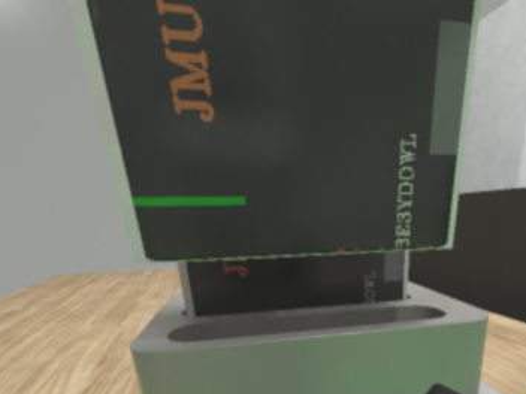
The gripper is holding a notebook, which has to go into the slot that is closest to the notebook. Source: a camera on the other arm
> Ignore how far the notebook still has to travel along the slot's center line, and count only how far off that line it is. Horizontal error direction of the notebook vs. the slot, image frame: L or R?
L

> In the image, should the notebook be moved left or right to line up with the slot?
Right

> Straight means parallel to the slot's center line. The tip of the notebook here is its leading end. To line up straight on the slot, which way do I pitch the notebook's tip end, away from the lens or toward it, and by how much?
Toward the lens, 3°

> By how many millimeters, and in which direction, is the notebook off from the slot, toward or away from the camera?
9 mm toward the camera

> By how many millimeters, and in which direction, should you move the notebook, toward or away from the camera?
9 mm away from the camera
